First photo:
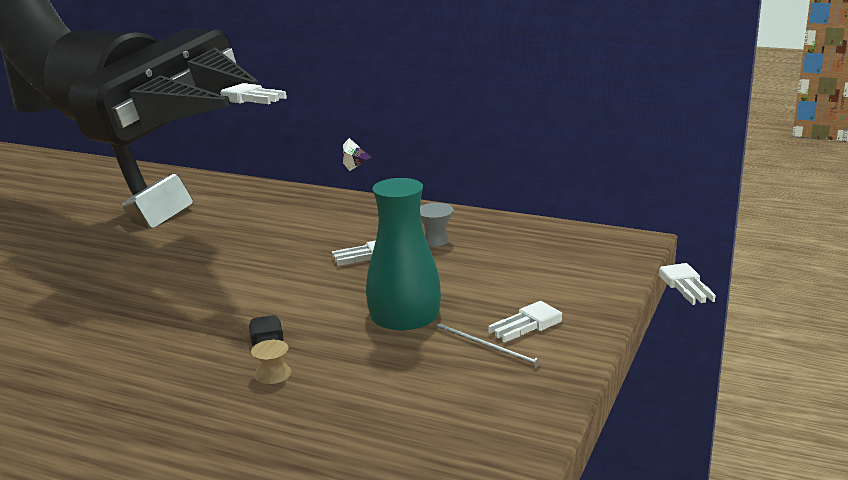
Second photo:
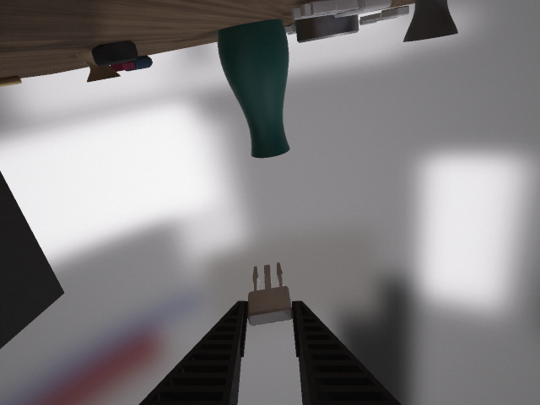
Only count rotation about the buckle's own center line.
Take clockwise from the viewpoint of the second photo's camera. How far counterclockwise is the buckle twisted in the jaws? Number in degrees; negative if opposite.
10
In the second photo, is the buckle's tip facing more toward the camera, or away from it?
Away
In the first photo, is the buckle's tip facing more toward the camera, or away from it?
Toward
